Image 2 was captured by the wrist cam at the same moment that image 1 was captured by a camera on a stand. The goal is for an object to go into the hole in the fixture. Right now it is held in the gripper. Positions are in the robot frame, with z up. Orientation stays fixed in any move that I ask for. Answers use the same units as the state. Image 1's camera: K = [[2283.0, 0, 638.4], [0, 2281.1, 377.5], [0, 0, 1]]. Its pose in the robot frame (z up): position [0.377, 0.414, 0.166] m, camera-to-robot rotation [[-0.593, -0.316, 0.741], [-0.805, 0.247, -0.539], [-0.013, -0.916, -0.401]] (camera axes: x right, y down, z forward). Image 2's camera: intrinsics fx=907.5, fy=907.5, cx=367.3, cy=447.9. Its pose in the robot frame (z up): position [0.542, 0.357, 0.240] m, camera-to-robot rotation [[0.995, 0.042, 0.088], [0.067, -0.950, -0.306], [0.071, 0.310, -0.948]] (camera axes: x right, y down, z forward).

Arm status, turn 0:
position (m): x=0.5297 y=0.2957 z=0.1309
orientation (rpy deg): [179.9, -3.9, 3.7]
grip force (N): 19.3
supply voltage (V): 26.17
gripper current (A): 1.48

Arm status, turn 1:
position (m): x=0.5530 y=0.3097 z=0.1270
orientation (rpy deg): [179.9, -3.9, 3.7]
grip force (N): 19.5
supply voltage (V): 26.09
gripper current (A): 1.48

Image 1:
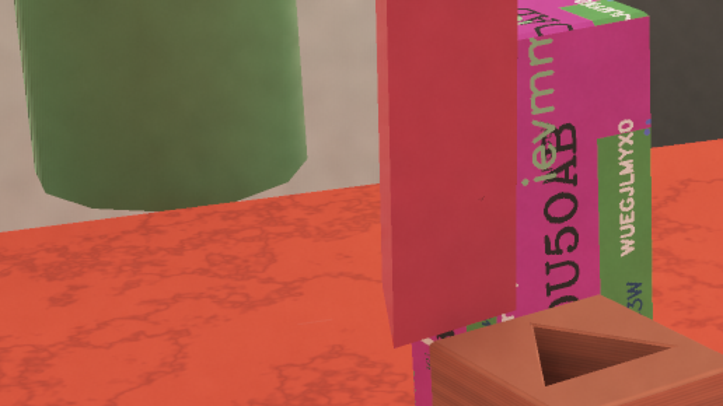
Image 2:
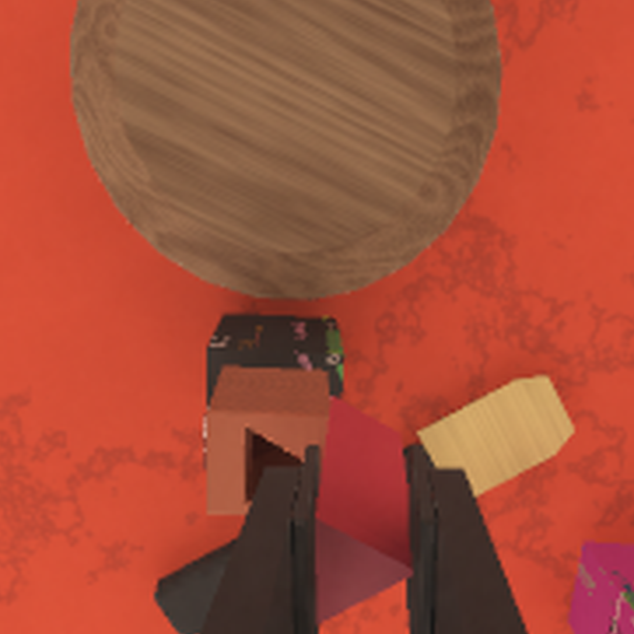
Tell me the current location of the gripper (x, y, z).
x=0.5530 y=0.3097 z=0.1270

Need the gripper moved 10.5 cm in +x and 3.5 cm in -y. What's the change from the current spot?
x=0.1050 y=-0.0350 z=0.0000
